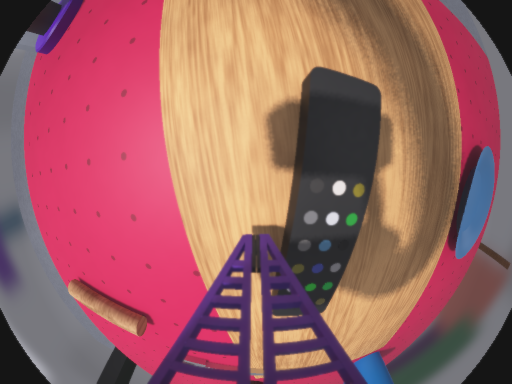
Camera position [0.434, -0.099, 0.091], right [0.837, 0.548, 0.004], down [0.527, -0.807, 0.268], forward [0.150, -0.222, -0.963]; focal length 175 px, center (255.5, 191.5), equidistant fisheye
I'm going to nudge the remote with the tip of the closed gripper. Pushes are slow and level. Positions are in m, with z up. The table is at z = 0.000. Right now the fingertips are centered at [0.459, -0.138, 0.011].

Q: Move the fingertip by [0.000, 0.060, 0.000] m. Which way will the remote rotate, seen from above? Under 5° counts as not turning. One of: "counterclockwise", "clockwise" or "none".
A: clockwise
